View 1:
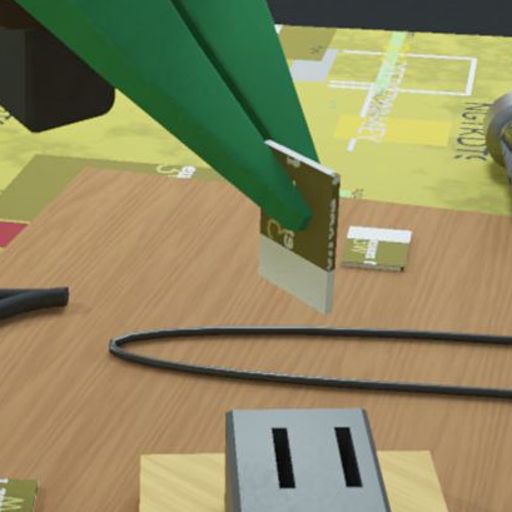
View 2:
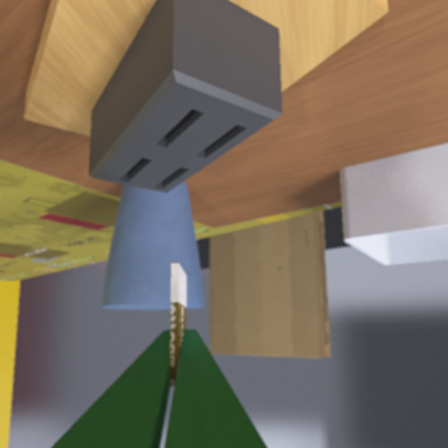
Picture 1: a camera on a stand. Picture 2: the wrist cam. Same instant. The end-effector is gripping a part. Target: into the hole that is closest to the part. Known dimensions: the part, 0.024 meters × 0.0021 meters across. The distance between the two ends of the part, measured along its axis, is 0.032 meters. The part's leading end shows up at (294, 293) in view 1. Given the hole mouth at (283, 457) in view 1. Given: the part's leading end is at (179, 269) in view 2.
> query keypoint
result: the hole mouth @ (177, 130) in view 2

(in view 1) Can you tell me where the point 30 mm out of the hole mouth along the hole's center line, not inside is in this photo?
(287, 349)
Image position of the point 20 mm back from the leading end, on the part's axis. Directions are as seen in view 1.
(298, 210)
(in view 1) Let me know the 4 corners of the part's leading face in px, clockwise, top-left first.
(258, 275), (265, 272), (332, 313), (324, 315)
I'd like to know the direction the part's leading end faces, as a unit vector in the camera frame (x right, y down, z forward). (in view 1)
[0.03, 0.84, 0.55]
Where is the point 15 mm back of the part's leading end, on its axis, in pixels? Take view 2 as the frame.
(179, 320)
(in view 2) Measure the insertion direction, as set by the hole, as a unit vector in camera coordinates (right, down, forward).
[-0.01, -0.99, 0.16]
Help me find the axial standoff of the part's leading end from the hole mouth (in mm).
44.4
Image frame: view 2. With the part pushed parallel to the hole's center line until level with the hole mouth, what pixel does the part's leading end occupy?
(180, 131)
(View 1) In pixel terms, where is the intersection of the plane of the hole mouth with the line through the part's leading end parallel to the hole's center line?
(287, 456)
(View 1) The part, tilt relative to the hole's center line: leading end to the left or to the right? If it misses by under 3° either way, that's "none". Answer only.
none
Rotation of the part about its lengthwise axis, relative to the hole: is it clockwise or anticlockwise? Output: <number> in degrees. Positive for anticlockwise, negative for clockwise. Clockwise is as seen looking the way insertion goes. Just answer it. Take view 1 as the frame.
33
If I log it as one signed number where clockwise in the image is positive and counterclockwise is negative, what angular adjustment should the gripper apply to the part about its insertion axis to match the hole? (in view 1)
33°
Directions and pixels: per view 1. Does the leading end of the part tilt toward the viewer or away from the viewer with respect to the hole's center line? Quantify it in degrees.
0°
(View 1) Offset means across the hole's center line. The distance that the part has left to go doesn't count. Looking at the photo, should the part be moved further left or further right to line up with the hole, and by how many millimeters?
Further left, 0.9 mm
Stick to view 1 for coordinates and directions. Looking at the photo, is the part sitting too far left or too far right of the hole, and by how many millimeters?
Too far right, 0.9 mm
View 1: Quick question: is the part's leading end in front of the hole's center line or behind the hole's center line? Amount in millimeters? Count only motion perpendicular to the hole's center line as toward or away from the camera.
0.1 mm behind
